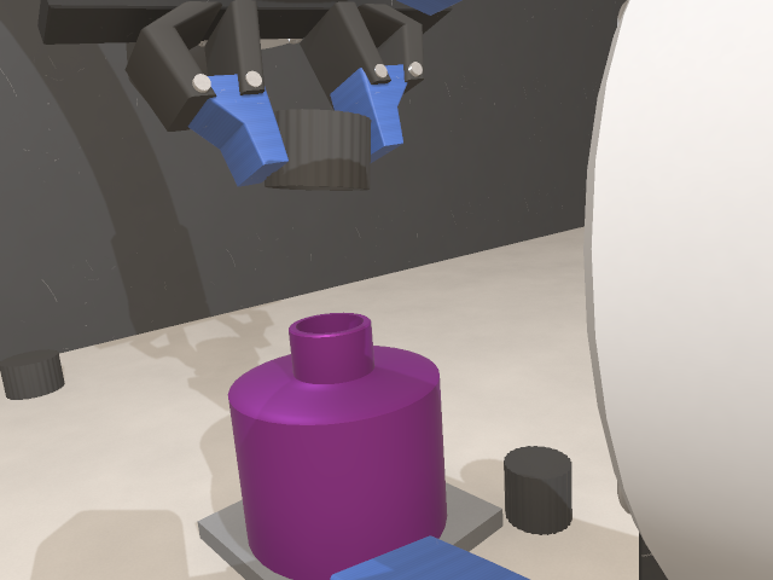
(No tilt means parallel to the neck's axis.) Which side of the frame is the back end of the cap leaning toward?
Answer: Right
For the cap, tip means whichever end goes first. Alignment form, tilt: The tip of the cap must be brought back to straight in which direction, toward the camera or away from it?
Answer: The tip must be brought back 5° away from the camera.
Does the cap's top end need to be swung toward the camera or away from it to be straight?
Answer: The top end needs to be swung toward the camera.
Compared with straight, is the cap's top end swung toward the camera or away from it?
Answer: The top end is swung away from the camera.
